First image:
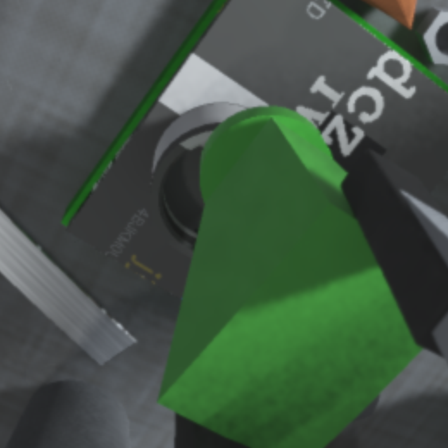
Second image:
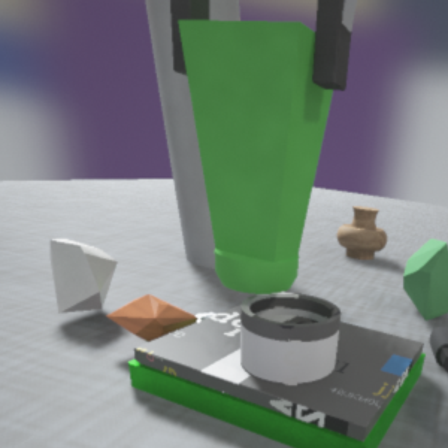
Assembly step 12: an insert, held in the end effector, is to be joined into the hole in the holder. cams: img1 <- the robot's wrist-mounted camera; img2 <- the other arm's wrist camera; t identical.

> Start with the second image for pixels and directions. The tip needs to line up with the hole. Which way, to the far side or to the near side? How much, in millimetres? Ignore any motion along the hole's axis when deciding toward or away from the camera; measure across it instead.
8.2 mm to the near side
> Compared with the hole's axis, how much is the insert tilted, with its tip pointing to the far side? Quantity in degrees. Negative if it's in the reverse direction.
0.0
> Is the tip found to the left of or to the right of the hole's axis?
Left
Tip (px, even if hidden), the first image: (263, 160)
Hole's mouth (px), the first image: (224, 199)
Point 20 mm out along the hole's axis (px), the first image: (228, 234)
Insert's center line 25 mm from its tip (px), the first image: (274, 203)
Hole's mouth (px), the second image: (291, 307)
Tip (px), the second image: (256, 283)
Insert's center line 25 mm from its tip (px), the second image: (258, 217)
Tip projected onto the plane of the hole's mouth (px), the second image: (256, 298)
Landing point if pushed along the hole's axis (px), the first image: (260, 152)
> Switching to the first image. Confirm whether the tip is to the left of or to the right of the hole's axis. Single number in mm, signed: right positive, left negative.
+11.5
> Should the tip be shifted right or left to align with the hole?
Left
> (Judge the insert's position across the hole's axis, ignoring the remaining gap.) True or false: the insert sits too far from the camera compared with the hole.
False
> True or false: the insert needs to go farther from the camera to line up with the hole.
True
